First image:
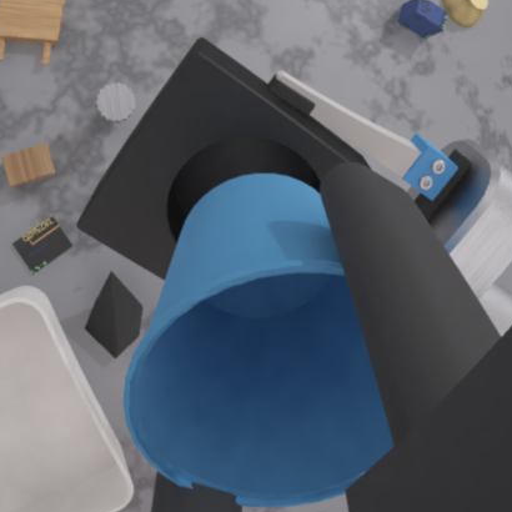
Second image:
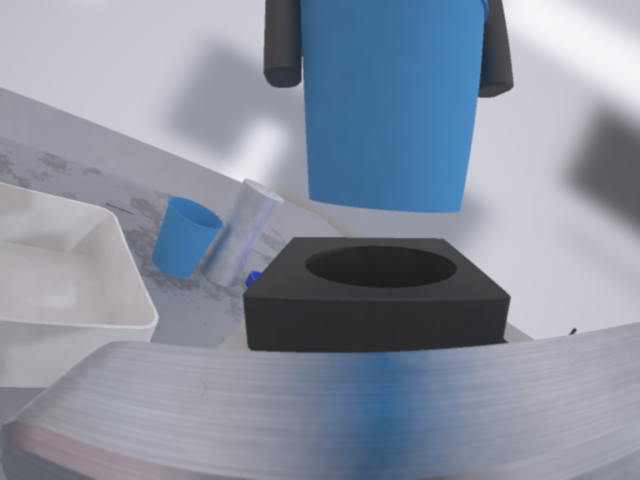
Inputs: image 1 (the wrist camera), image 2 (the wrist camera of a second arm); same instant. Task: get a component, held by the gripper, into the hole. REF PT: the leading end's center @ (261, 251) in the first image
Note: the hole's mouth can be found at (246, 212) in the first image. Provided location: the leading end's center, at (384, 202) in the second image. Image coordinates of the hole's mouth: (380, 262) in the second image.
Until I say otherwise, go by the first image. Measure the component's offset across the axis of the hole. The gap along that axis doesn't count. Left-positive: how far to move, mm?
4 mm

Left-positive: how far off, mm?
-4 mm

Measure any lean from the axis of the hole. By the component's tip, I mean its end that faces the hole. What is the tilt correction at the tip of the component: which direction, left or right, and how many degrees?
Right, 2°

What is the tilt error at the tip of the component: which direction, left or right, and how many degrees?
Left, 2°

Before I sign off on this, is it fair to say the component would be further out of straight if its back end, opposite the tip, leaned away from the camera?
No

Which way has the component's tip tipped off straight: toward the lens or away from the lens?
Away from the lens, by 3°.

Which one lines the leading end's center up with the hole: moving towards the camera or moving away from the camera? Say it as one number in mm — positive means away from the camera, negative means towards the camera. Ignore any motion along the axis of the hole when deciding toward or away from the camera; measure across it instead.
-3

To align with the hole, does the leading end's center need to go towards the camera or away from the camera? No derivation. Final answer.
Towards
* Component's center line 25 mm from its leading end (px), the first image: (269, 292)
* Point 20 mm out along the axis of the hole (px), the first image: (248, 240)
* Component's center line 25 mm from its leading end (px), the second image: (389, 129)
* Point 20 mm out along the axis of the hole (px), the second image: (382, 208)
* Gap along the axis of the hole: 22 mm
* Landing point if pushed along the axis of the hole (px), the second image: (383, 265)
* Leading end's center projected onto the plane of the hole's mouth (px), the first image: (257, 218)
